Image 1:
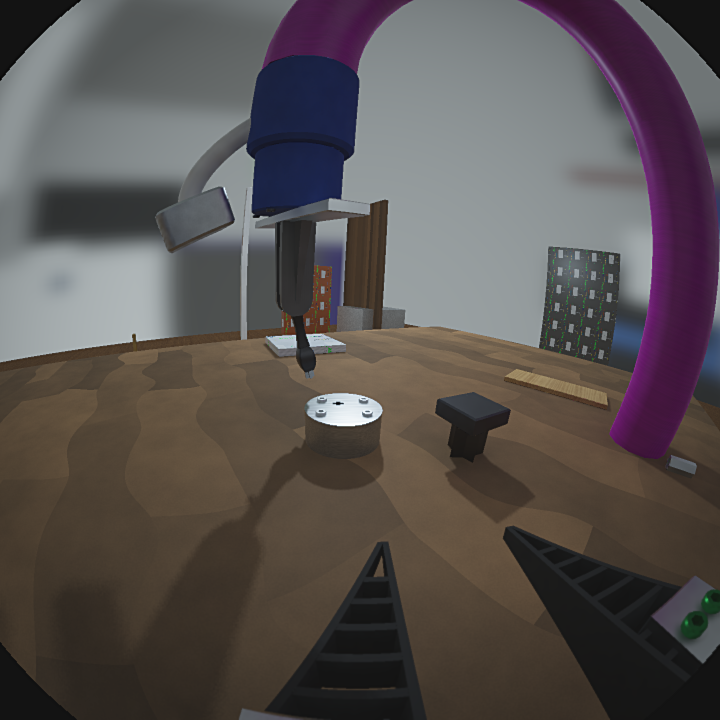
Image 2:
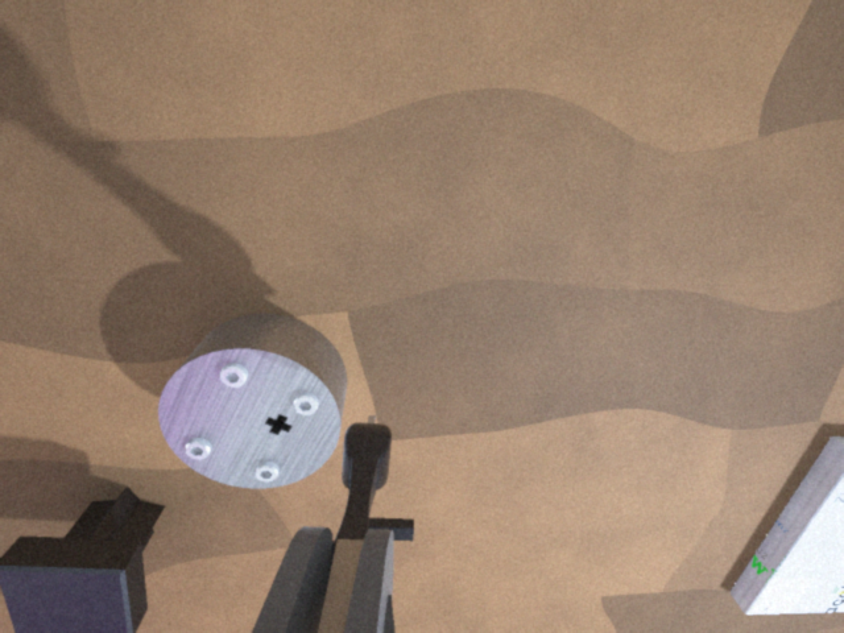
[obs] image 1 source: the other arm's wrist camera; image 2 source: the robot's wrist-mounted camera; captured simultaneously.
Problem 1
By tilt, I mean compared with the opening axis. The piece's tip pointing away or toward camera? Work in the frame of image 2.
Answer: away

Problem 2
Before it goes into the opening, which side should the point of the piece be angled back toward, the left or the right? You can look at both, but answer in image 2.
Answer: It should be angled back toward the left.

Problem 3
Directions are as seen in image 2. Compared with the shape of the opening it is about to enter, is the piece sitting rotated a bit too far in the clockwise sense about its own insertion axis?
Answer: No

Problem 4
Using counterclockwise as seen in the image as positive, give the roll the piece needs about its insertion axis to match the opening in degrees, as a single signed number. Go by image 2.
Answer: -24.2

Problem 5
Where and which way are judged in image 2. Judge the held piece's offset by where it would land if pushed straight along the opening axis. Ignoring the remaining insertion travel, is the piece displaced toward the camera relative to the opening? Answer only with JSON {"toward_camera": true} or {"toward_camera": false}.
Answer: {"toward_camera": true}

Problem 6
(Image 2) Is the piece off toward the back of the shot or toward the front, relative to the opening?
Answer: Toward the front

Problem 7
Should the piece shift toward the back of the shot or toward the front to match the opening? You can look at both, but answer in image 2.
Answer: Toward the back

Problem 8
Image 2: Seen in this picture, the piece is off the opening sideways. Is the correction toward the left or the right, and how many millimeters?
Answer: Toward the left, 25 mm

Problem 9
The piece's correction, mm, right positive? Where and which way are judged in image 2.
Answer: -25 mm

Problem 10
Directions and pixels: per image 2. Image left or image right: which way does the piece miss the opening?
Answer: Image right
